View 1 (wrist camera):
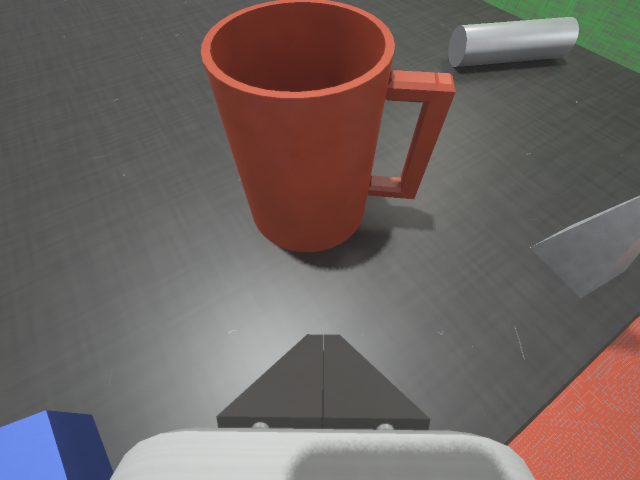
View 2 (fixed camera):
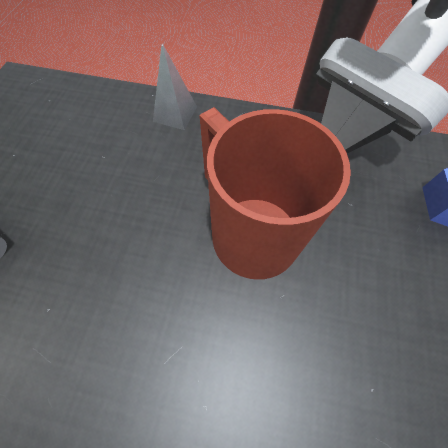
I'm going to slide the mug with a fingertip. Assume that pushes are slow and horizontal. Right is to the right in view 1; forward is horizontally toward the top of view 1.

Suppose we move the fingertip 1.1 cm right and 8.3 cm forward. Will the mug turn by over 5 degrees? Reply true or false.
true

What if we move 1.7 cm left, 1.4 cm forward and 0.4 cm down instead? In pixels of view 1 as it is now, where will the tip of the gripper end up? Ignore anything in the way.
[289, 318]
